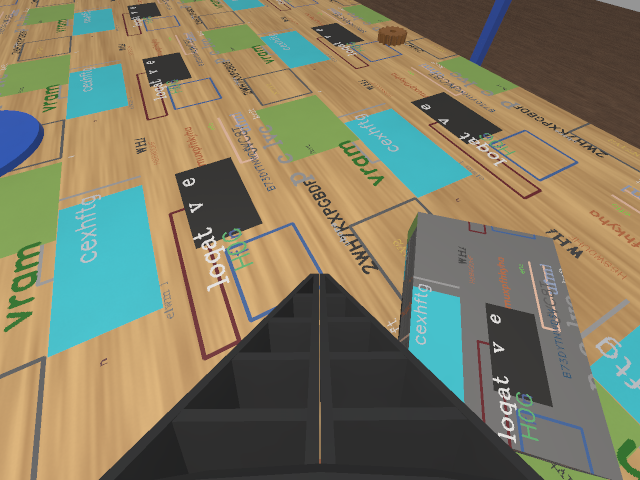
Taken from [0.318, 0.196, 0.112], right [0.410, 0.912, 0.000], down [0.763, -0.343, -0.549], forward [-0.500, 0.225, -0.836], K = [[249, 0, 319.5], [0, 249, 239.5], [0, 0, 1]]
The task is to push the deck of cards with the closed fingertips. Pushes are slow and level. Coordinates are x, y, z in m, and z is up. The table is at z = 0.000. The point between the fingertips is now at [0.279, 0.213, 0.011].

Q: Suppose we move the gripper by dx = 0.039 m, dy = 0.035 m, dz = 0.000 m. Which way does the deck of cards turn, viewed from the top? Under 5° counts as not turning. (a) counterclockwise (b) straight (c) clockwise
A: a

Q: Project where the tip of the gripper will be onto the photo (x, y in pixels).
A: [444, 336]

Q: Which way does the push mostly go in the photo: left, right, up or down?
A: right

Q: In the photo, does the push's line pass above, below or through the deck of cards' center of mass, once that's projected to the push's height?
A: Below it

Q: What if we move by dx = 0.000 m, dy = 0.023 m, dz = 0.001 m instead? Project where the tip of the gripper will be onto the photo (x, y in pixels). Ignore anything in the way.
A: [365, 263]

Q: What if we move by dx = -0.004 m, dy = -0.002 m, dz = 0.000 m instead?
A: [310, 278]

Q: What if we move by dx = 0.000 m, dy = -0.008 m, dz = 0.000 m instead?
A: [301, 292]

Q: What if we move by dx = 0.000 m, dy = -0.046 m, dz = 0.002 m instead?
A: [209, 328]

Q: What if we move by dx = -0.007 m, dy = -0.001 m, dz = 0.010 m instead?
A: [310, 260]

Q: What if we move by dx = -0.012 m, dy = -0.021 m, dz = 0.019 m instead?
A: [255, 257]
